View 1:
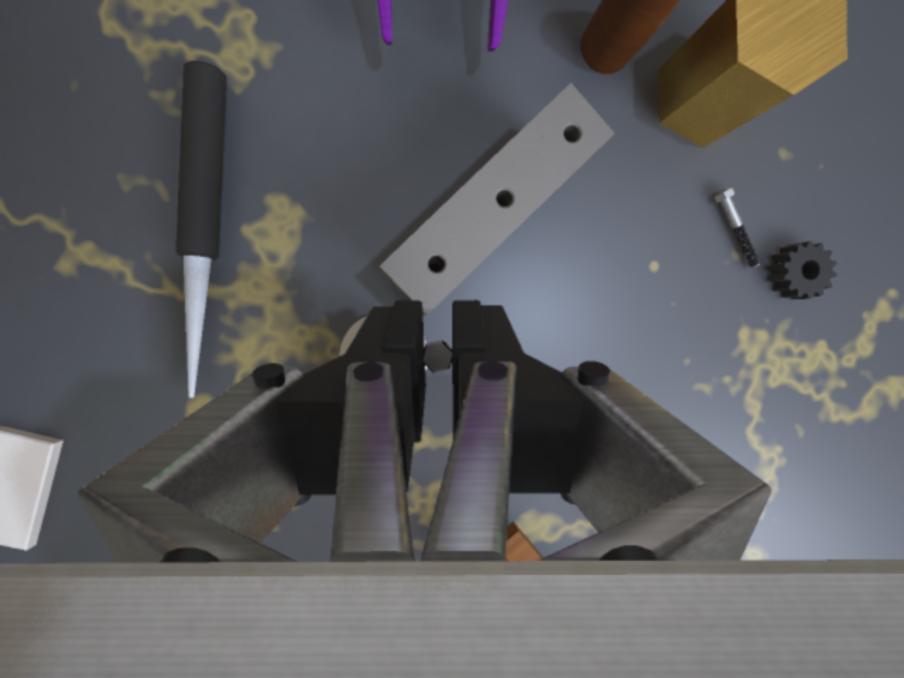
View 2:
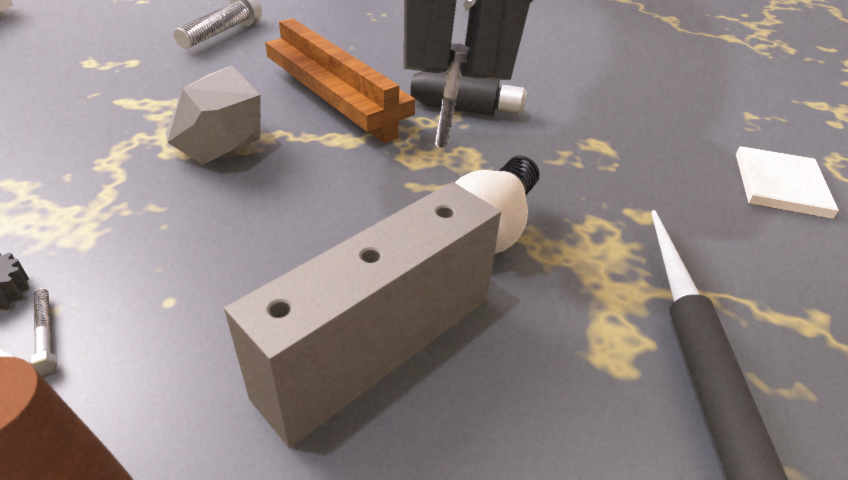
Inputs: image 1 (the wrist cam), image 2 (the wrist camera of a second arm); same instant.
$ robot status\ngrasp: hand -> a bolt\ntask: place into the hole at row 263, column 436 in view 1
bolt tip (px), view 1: x=441, y=347
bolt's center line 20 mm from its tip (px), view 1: x=439, y=352
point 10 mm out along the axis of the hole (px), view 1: x=438, y=259
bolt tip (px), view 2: x=441, y=145
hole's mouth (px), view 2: x=445, y=211
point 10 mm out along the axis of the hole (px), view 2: x=447, y=182
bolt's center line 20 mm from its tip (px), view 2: x=451, y=85
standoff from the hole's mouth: 7 mm
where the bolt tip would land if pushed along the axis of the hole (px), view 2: x=439, y=164
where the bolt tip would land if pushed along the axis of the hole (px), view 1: x=439, y=345
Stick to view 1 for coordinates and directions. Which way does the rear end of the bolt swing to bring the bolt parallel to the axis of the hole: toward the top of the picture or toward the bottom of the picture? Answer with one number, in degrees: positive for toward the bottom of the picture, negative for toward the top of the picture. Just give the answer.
0
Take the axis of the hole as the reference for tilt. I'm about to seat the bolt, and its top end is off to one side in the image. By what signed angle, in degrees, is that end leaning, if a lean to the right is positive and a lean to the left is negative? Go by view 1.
-5°
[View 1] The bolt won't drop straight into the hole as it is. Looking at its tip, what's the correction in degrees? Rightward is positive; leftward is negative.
-5°
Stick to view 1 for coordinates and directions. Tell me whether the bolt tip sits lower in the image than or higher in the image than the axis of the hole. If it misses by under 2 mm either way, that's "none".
lower
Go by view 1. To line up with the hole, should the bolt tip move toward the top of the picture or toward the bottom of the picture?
up
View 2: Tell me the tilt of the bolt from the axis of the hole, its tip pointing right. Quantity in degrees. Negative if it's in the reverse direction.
-5
